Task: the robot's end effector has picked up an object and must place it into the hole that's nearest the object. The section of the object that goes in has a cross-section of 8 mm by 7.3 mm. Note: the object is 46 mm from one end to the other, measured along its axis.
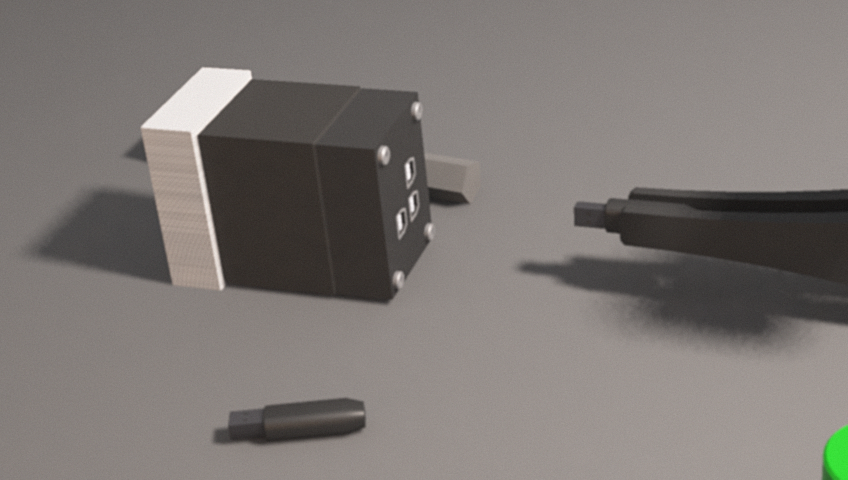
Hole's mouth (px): [414, 204]
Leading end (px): [576, 212]
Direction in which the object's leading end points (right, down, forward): [-0.94, -0.10, 0.33]
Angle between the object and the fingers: 0°
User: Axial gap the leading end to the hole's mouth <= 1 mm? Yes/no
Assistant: No
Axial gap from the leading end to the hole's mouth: 65 mm
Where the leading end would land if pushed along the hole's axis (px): [413, 197]
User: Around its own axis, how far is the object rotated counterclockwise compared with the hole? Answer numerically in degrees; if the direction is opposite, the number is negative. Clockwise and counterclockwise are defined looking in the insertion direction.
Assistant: -2
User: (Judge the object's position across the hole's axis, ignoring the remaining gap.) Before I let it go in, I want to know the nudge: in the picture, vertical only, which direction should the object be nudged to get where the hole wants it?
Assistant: Down
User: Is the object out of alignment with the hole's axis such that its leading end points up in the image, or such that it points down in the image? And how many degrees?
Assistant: 0°
